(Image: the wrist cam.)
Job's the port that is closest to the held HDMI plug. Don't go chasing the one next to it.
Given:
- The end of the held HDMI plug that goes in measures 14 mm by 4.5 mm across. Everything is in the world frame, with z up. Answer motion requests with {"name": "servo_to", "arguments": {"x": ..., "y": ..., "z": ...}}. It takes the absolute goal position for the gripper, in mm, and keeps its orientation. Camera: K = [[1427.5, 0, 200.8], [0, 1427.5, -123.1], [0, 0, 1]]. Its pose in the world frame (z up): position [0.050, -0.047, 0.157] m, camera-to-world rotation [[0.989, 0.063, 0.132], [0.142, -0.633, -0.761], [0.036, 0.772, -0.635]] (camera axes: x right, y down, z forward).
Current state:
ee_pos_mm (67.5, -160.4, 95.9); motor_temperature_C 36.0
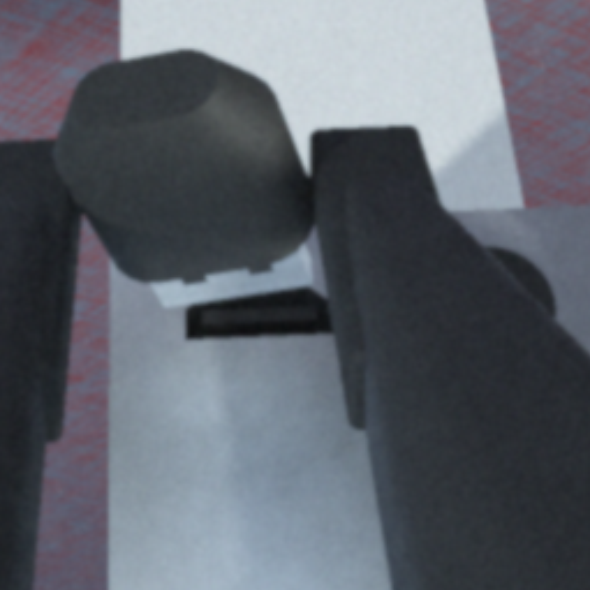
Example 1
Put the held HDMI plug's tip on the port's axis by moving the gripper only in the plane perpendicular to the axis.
{"name": "servo_to", "arguments": {"x": 69.6, "y": -160.1, "z": 96.0}}
